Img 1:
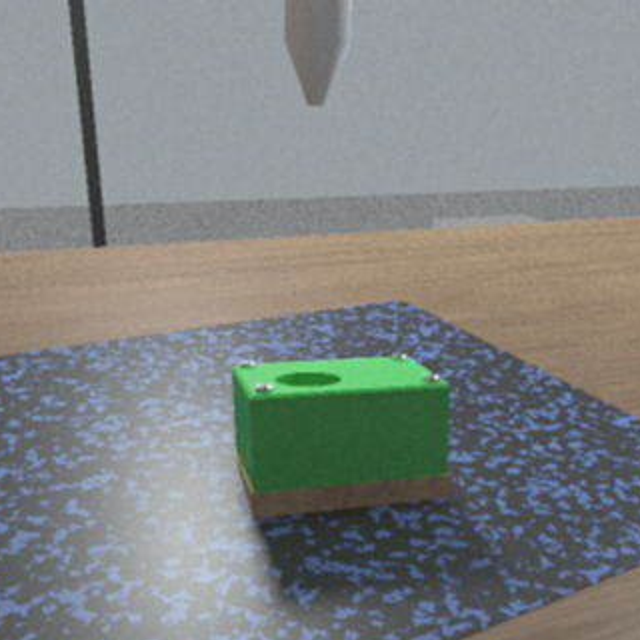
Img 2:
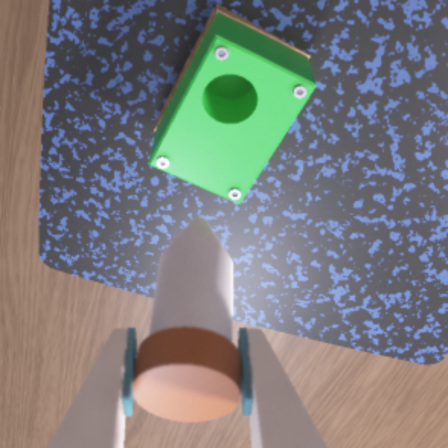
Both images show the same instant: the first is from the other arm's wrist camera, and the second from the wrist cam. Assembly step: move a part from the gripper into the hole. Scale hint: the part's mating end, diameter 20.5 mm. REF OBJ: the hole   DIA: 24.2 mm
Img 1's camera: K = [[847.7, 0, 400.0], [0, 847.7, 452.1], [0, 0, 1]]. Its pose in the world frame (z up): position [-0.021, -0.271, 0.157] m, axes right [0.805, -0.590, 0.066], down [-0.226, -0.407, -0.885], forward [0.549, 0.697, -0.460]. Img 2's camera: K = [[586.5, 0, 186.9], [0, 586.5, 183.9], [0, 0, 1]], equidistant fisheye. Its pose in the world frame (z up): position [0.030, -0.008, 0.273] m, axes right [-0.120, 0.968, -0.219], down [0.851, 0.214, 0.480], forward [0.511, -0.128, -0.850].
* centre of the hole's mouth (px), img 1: [308, 379]
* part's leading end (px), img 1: [315, 105]
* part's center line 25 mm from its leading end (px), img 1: [317, 18]
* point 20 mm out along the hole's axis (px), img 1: [307, 323]
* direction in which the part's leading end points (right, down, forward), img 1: [-0.06, 0.96, 0.27]
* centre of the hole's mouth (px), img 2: [230, 99]
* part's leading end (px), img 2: [199, 223]
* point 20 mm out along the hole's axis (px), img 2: [229, 120]
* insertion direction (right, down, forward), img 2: [0.07, -0.55, 0.83]
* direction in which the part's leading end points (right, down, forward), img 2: [0.06, -0.60, 0.80]
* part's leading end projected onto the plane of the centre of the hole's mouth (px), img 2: [210, 95]
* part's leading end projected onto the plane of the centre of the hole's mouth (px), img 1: [319, 384]

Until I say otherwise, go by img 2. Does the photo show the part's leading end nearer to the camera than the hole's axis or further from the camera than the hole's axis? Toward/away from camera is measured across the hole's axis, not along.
nearer

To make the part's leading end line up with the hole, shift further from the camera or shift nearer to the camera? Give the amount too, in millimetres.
further, 1.4 mm

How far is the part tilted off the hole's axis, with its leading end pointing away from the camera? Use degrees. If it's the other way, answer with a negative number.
-3

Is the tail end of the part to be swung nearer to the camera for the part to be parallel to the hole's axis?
yes
